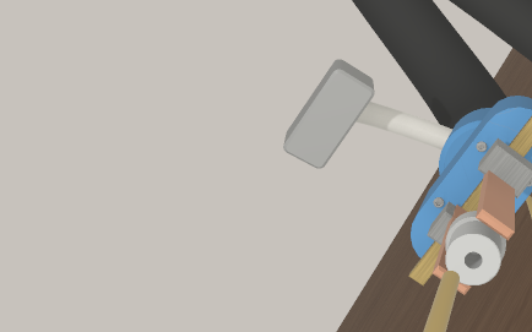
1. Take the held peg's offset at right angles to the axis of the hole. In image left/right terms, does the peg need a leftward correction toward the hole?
No
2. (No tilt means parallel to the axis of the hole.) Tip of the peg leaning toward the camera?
Yes
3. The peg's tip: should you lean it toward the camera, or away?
away
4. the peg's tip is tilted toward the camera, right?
yes
